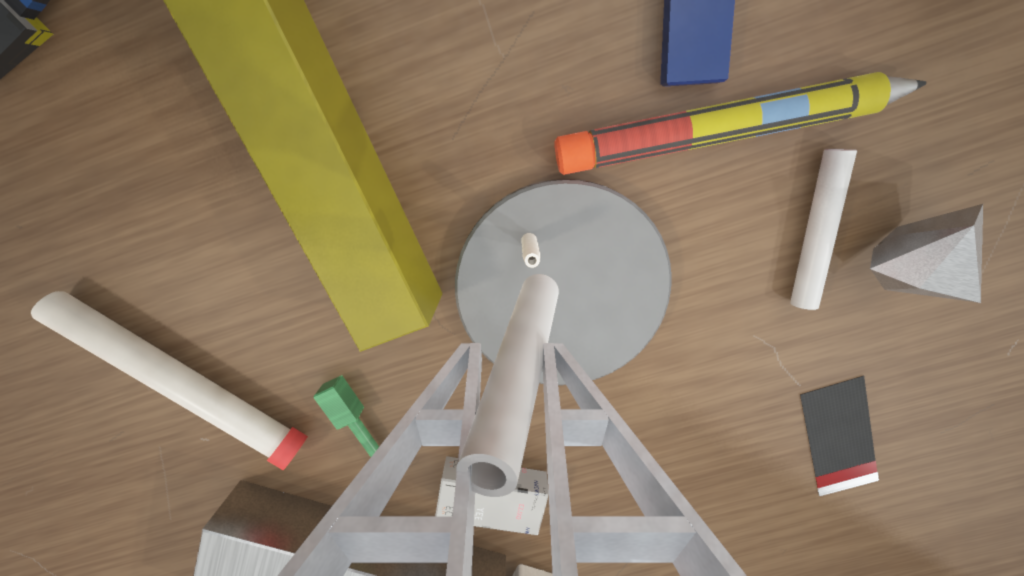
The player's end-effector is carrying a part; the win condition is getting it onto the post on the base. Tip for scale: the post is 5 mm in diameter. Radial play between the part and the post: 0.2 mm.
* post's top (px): (532, 260)
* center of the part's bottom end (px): (540, 289)
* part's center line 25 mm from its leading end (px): (520, 357)
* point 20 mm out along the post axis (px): (535, 283)
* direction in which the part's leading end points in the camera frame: [0.19, -0.48, 0.85]
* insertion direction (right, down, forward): [0.00, -0.32, 0.95]
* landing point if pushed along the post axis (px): (535, 264)
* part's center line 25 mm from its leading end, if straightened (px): (548, 336)
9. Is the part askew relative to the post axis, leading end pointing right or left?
right
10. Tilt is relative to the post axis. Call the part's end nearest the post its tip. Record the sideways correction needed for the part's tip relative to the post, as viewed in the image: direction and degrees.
Left, 13°
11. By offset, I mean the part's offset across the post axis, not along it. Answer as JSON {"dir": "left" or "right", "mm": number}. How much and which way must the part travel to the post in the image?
{"dir": "left", "mm": 0.8}
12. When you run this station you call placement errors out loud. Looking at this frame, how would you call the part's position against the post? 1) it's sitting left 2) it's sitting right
2
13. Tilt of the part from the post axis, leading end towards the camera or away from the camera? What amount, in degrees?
9 degrees towards
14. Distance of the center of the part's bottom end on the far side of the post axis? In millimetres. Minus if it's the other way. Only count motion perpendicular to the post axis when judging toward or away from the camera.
1.2
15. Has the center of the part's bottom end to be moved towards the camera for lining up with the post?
yes
